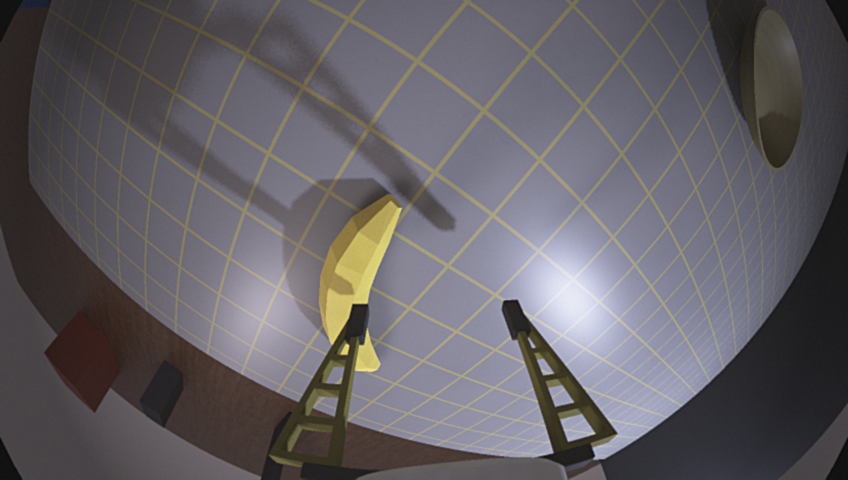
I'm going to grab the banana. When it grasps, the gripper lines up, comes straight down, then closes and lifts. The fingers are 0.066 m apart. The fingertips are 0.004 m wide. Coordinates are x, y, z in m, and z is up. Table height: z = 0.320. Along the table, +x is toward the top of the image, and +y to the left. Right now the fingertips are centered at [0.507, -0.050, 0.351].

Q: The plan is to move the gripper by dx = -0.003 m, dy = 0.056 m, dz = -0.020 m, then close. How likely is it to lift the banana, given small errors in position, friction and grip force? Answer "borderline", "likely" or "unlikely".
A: borderline

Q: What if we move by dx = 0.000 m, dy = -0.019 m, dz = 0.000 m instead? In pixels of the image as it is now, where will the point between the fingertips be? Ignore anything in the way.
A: [474, 306]

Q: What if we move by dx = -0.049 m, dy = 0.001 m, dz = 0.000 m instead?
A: [432, 367]
